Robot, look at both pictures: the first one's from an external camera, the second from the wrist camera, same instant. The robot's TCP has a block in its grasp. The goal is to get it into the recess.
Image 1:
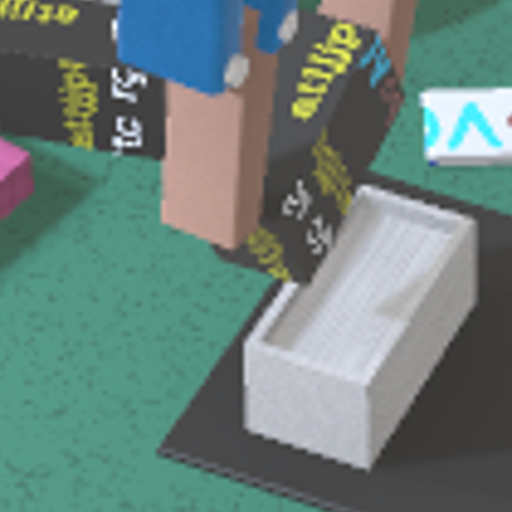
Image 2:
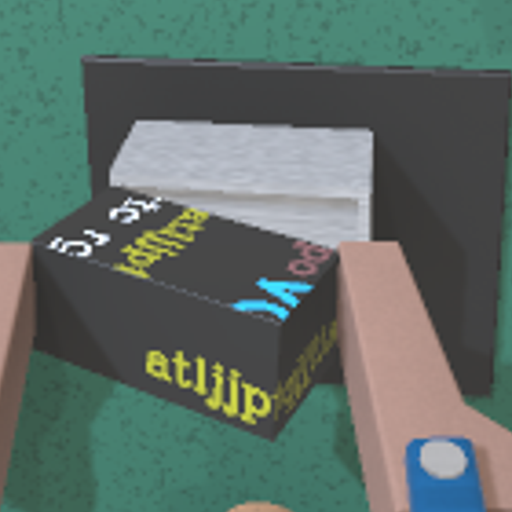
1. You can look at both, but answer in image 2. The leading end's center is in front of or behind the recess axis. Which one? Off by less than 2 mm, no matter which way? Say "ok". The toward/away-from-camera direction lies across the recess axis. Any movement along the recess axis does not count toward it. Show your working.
Image 2: leading end at (219, 268), recess at (238, 240)
Image 1: leading end at (313, 178), recess at (360, 281)
Let g be the gap along the axis, d the offset away from image 2's camera, and s the offset to the right in image 2
s ≈ -1.8 mm
In image 2 it looks 4.5 mm out along the axis: 0.56 g + 0.83 d + 0.01 s = 4.5
In image 1 it looks 16.7 mm out along the axis: 0.71 g - 0.45 d + 0.54 s = 16.7
Solving: g = 19.9 mm, d = -8.0 mm
=> In front
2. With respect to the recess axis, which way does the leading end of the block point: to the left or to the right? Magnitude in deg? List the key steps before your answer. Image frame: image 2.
Leading end at (219, 268)
20 mm back along its center line: (146, 336)
If it were straight, that would be at (195, 360)
The difference has a component of 53.7 px to the left
At about 7.87 px/mm, that's 53.7 / 7.87 = 6.8 mm
Its rear end leans asin(6.8 / 20) = 20° that way, so its leading end points to the right
=> Right, 20°
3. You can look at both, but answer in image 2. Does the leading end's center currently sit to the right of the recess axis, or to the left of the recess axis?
Left
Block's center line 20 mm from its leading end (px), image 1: (280, 112)
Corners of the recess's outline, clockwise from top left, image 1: (361, 192), (459, 223), (360, 374), (259, 341)
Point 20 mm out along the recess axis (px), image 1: (358, 192)
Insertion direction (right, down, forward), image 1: [-0.08, 0.68, 0.73]
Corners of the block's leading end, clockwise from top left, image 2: (113, 184), (343, 251), (334, 358), (111, 283)
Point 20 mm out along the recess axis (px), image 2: (219, 316)
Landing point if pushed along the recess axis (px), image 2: (238, 197)
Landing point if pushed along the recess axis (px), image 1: (316, 266)
